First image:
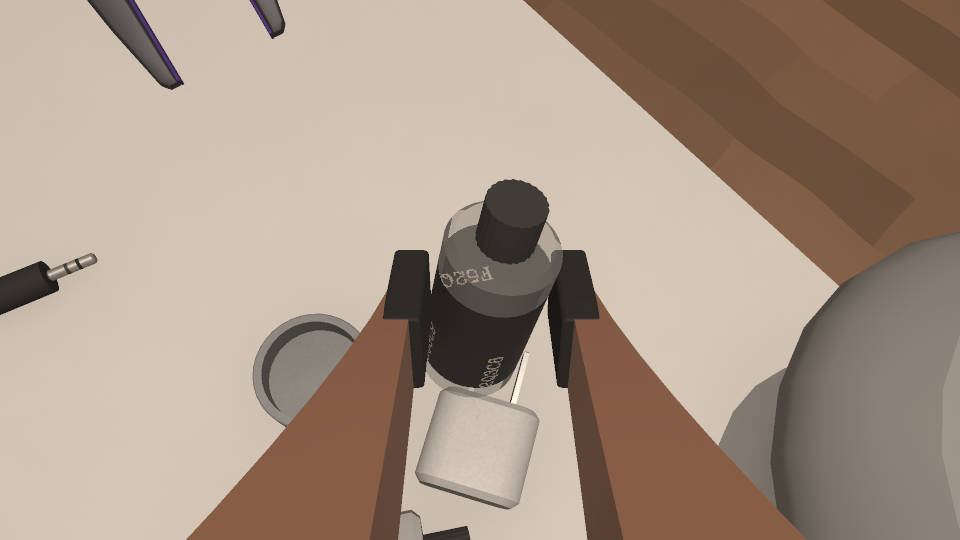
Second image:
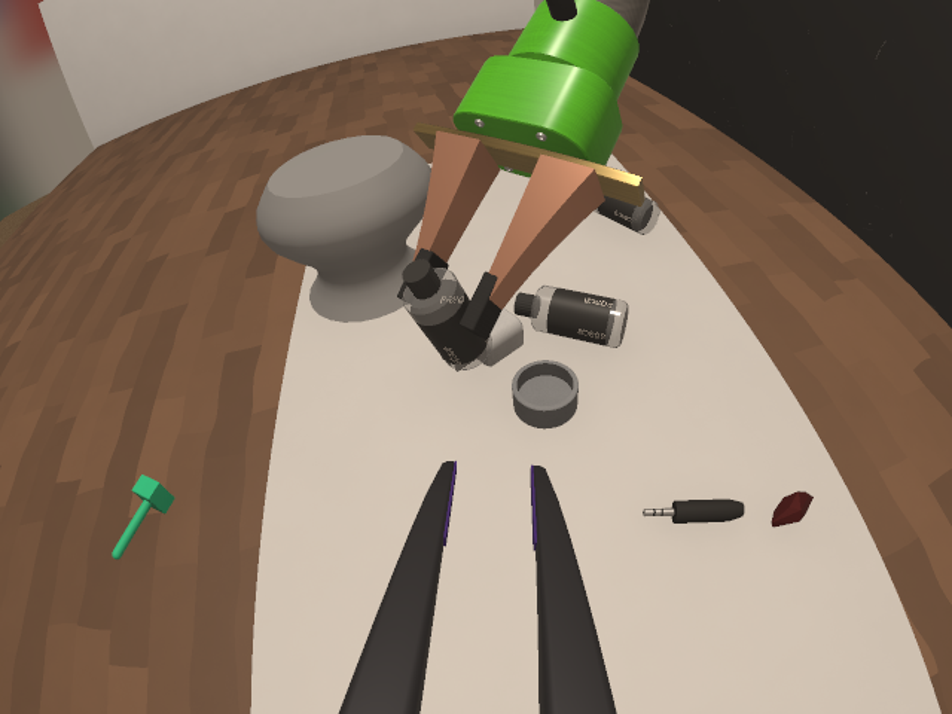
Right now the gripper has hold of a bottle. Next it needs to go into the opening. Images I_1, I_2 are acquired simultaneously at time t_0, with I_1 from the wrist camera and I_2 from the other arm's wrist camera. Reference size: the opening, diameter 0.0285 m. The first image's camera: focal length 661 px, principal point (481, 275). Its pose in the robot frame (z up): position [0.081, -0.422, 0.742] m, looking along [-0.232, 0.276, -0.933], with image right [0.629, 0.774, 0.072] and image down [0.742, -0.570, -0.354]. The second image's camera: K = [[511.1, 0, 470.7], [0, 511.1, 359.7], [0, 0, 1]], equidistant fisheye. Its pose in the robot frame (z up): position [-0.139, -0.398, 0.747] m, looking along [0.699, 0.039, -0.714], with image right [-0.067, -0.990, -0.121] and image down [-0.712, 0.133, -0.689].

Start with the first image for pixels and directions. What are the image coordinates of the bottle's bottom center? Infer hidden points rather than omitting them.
(467, 356)
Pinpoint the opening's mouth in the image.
(312, 369)
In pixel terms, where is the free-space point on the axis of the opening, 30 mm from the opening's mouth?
(292, 342)
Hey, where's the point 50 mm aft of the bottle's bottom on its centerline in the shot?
(503, 245)
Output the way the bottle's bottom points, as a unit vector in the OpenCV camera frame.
[-0.18, 0.59, 0.79]
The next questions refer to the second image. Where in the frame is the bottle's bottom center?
(469, 350)
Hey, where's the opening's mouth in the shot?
(545, 383)
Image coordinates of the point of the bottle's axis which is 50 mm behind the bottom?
(429, 290)
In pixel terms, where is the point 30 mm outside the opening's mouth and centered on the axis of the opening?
(544, 340)
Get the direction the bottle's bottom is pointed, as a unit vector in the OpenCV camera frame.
[0.36, 0.52, 0.77]
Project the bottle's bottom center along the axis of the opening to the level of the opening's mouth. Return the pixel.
(470, 357)
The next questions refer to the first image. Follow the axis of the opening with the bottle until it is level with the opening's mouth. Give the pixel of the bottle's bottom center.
(466, 361)
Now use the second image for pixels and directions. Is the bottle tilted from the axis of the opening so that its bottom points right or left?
Right
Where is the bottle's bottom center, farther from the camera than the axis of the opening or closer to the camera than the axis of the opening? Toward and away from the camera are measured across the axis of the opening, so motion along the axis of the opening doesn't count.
Farther
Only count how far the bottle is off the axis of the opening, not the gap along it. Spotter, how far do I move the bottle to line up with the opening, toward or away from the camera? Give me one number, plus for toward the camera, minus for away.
+24 mm
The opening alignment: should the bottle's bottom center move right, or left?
Right
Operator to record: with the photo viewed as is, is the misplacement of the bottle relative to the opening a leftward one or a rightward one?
Leftward
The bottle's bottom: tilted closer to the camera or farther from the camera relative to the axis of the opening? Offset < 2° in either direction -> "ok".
Farther
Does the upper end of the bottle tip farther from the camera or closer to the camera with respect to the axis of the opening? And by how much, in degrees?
Closer, 9°
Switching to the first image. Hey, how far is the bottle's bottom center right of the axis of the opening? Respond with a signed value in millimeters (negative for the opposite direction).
44
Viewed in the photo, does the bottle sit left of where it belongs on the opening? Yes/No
No
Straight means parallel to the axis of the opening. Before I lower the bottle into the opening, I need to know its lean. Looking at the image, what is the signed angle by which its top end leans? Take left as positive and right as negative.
-6°
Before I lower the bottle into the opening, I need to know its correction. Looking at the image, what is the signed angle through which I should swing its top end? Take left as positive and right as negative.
6°
